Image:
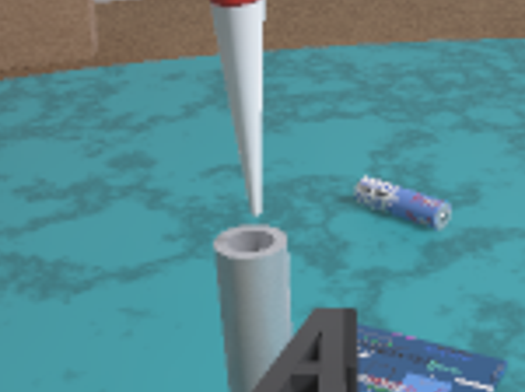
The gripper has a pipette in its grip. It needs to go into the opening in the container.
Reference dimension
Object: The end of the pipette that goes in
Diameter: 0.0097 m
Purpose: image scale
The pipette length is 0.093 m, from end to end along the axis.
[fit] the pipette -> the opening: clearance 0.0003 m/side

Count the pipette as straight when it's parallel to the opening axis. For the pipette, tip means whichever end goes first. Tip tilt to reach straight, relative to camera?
5° toward the camera.
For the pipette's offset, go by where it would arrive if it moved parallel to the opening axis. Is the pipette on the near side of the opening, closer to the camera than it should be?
Yes
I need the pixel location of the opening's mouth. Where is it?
[250, 241]
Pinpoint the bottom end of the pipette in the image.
[255, 213]
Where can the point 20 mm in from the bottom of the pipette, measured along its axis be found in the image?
[247, 123]
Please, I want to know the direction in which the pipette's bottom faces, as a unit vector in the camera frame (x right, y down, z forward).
[0.03, 0.80, 0.61]
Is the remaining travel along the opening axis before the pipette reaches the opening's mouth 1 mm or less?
no
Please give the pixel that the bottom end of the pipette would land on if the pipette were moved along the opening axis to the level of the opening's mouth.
[257, 247]
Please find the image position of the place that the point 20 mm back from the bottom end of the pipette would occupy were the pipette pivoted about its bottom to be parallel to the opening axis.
[249, 119]
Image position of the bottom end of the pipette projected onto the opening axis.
[248, 207]
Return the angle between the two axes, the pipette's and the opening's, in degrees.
5
